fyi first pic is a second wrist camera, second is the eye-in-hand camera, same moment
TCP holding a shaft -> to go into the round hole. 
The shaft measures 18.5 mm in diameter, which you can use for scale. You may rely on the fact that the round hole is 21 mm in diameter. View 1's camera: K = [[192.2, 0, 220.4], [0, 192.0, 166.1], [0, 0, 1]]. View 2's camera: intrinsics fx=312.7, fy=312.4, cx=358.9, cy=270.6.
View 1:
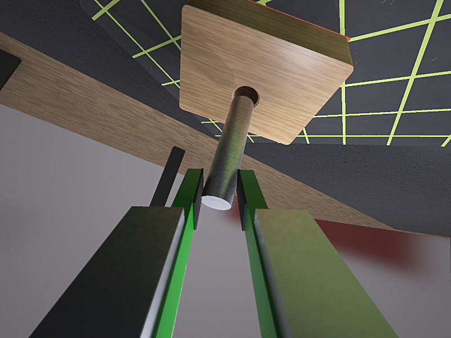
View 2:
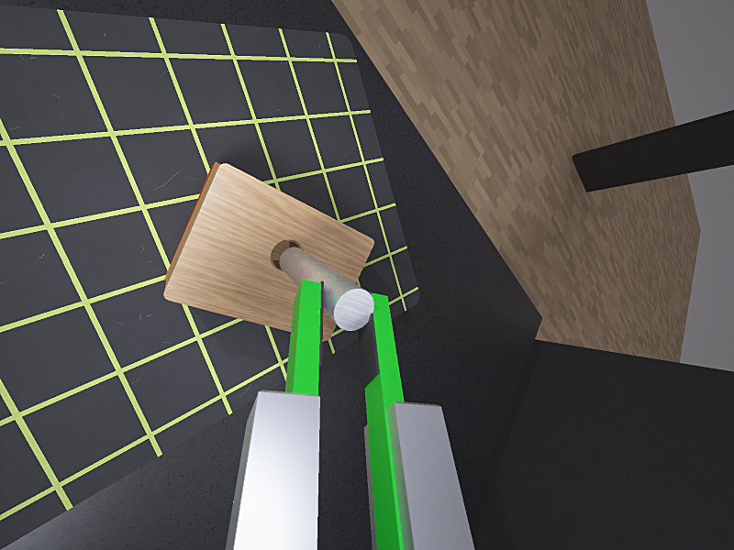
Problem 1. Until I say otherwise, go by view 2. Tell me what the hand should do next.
It's lined up and straight, so push it straight in.
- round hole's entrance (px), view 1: (245, 98)
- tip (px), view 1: (242, 105)
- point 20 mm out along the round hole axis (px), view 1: (241, 114)
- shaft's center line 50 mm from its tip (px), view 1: (229, 152)
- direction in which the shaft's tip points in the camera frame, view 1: [0.24, -0.82, 0.53]
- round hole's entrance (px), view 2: (288, 257)
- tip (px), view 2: (293, 261)
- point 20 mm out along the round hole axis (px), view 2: (297, 264)
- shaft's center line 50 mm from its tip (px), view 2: (321, 283)
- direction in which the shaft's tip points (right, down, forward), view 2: [-0.46, -0.26, 0.85]
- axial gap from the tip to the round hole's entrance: 10.0 mm
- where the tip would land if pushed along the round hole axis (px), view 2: (289, 257)
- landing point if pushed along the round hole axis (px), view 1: (244, 97)
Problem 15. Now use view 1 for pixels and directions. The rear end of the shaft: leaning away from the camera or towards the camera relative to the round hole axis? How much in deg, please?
0 deg
